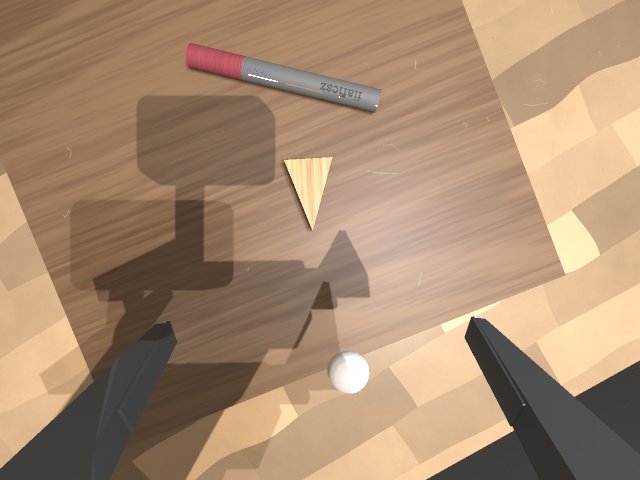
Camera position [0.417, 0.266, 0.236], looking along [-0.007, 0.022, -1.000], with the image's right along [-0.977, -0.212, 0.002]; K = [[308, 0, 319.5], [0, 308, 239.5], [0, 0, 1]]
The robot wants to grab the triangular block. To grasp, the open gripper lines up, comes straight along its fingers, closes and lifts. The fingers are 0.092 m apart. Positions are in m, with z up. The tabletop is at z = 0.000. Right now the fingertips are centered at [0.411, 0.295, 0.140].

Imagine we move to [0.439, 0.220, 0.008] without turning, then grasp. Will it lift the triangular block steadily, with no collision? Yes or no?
Yes

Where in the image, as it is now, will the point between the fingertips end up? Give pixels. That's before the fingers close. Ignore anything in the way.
[303, 165]

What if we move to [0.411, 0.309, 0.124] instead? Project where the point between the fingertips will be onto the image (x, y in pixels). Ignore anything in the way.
[312, 351]

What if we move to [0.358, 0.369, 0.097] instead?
[399, 479]
